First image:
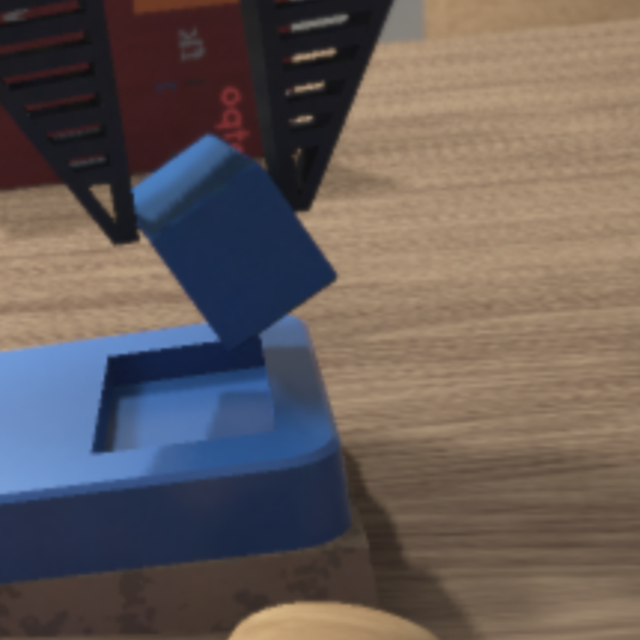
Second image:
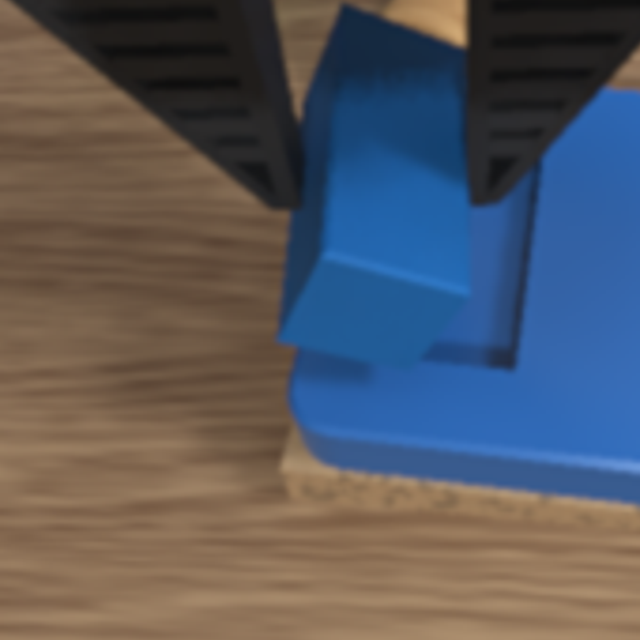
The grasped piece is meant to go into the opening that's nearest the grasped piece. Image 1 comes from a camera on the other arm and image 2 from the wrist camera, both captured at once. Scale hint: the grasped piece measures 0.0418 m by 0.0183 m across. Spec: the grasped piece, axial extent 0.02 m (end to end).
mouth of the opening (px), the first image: (183, 389)
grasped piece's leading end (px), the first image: (257, 288)
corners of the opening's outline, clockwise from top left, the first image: (107, 356), (260, 335), (277, 430), (90, 454)
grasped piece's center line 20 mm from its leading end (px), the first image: (182, 182)
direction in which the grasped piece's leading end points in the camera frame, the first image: [0.59, 0.79, 0.15]
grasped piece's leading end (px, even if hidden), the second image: (351, 233)
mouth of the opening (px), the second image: (454, 233)
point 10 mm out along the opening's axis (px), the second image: (452, 188)
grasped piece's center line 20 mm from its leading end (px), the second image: (403, 139)
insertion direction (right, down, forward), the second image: [0.03, 0.48, 0.88]
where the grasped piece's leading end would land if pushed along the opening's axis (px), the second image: (360, 280)
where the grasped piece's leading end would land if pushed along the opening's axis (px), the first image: (268, 357)

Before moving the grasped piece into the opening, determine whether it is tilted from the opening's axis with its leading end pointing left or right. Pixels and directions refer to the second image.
left

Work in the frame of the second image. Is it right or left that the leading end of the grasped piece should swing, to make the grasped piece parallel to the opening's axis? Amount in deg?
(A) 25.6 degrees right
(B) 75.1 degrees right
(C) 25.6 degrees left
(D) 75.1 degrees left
A

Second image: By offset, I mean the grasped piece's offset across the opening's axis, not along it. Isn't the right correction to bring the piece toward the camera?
No

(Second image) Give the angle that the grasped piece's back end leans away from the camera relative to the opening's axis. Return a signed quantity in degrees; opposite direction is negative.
-4.2

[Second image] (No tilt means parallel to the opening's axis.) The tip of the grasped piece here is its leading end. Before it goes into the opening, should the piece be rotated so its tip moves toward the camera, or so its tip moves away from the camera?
It should be rotated so its tip moves toward the camera.

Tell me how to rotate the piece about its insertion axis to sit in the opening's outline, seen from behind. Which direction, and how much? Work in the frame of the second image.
Clockwise, 8.5 degrees

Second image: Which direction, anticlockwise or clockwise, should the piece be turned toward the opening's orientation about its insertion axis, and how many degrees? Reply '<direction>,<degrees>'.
clockwise,8.5

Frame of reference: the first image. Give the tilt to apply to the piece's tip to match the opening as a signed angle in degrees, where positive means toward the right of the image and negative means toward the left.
-25.8°
